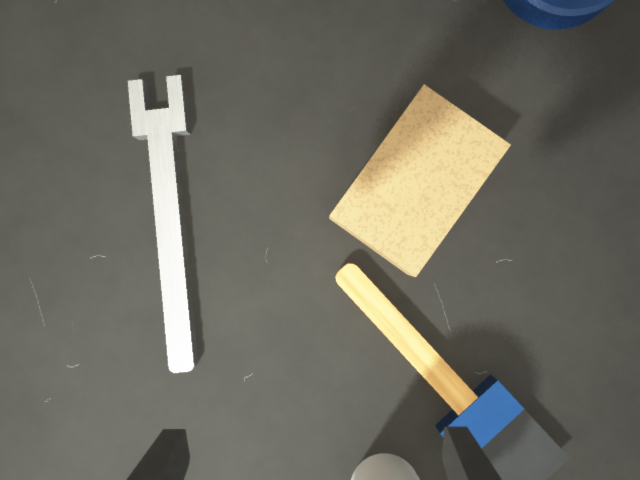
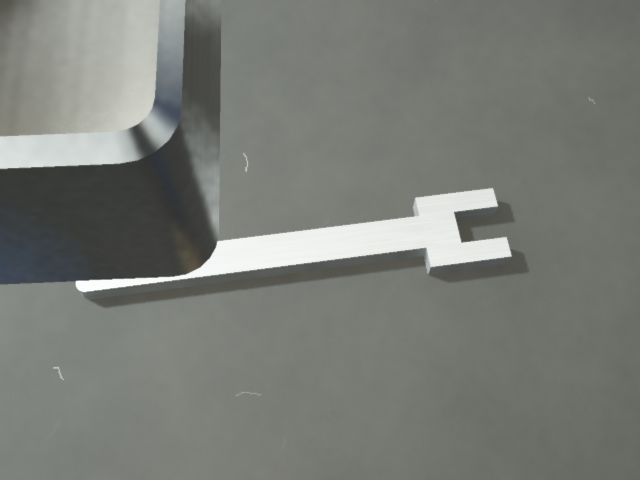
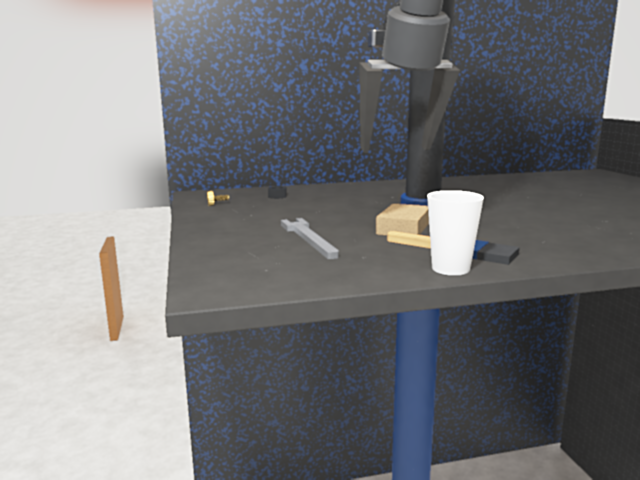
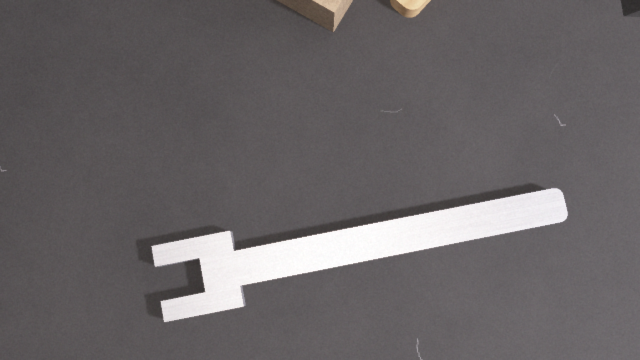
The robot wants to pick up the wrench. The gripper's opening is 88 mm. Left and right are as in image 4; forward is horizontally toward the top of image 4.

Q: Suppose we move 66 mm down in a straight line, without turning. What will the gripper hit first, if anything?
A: Nothing
